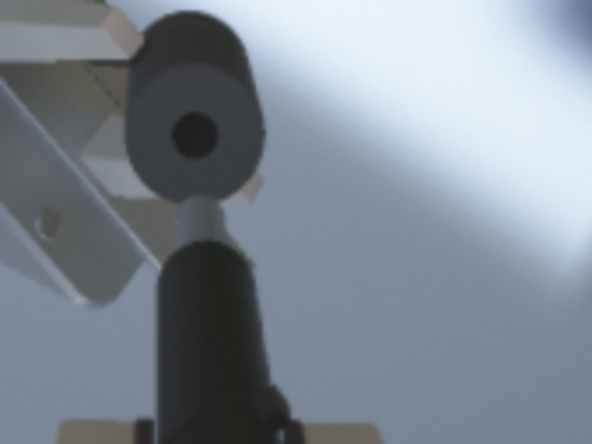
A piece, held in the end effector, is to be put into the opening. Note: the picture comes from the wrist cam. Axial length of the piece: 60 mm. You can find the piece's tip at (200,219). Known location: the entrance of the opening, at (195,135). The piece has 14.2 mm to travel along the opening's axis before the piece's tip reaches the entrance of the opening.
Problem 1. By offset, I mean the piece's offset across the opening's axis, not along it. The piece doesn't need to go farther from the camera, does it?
No, it doesn't.
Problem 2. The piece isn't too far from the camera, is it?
Yes, it is.
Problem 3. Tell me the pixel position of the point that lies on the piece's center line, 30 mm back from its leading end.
(213,387)
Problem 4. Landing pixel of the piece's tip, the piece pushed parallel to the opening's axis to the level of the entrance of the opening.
(195,163)
